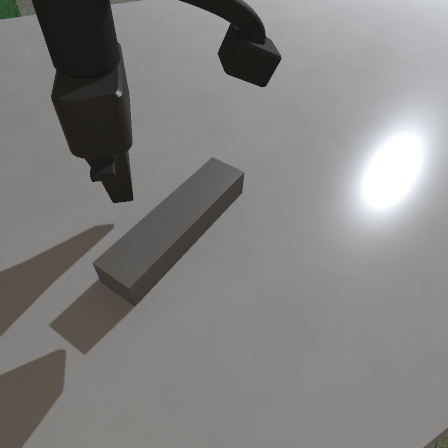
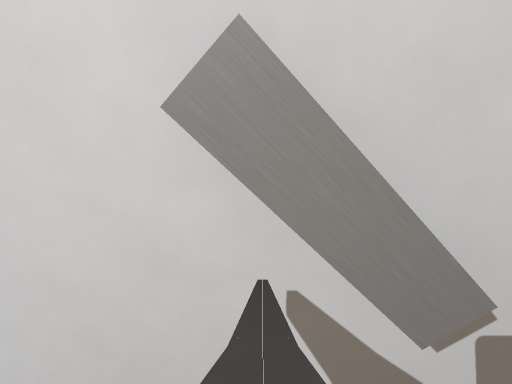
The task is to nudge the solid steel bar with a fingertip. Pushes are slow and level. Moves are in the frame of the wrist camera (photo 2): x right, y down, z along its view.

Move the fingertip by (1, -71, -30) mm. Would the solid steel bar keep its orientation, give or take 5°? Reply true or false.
false

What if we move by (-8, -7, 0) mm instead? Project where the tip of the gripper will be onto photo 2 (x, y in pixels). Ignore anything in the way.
(246, 278)
